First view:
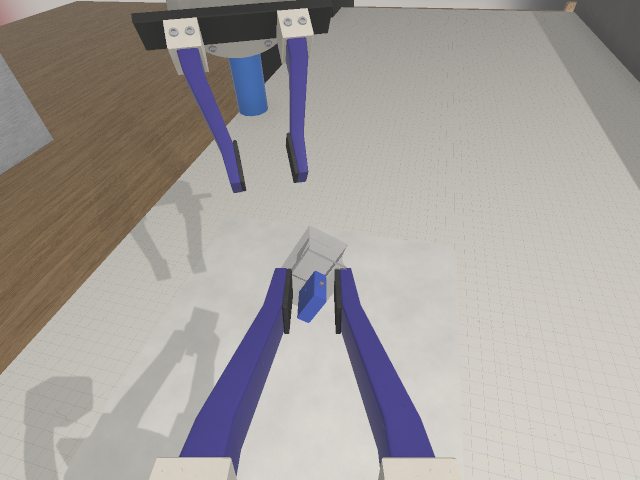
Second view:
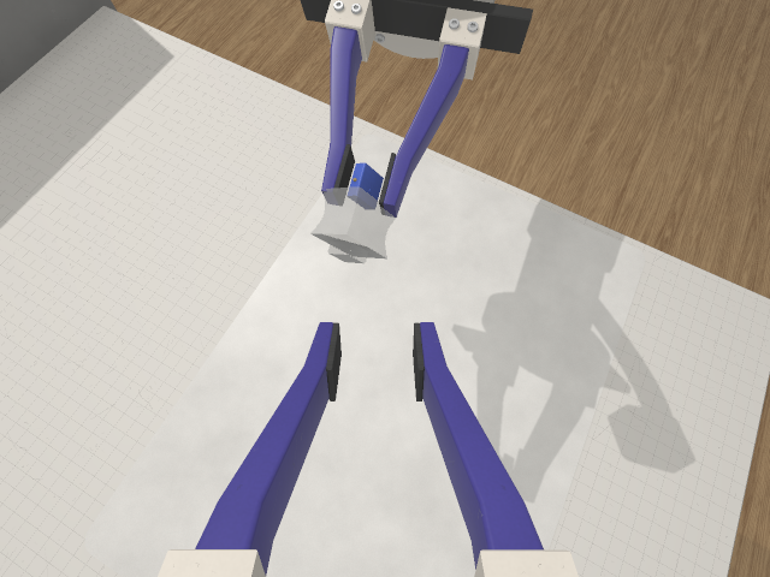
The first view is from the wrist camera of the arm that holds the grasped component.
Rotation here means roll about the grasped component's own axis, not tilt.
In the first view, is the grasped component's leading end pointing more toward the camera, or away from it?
away

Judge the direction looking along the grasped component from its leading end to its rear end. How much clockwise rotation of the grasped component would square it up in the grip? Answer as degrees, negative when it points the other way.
31
